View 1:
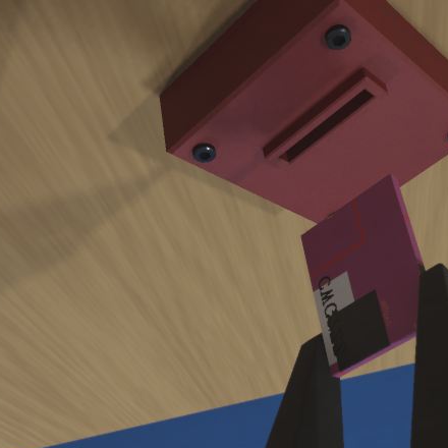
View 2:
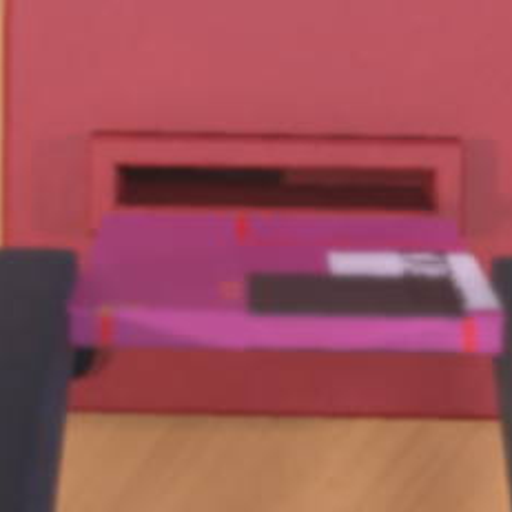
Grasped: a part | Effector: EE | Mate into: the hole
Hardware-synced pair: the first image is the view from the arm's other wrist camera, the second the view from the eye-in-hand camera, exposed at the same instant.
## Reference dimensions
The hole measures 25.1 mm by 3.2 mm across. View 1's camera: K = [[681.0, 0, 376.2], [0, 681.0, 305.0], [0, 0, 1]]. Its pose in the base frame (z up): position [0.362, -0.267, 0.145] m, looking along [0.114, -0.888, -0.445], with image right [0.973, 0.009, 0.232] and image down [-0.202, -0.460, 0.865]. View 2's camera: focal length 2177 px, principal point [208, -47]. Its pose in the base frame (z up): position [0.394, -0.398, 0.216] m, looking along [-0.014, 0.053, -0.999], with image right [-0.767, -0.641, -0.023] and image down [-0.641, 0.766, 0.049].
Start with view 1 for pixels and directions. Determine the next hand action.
It's lined up and straight, so guide it straight in.

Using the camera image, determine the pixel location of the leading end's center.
[346, 206]

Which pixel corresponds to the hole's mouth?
[325, 128]

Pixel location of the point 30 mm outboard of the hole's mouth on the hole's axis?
[355, 245]

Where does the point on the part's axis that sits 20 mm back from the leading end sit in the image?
[369, 293]

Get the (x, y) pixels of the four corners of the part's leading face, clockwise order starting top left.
[300, 234], [390, 172], [396, 176], [307, 238]

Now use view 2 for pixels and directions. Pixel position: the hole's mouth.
[275, 188]

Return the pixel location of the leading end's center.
[277, 231]

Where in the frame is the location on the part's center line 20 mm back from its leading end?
[282, 288]

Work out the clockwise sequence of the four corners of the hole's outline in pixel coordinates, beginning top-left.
[116, 166], [435, 171], [434, 211], [116, 206]

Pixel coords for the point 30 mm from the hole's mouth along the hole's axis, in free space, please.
[278, 261]

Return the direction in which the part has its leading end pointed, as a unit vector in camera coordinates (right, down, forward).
[0.02, -0.05, 1.00]

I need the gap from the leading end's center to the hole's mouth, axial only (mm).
21

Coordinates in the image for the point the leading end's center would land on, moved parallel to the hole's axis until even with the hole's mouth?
[275, 184]

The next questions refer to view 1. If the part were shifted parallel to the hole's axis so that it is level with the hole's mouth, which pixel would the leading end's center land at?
[326, 129]
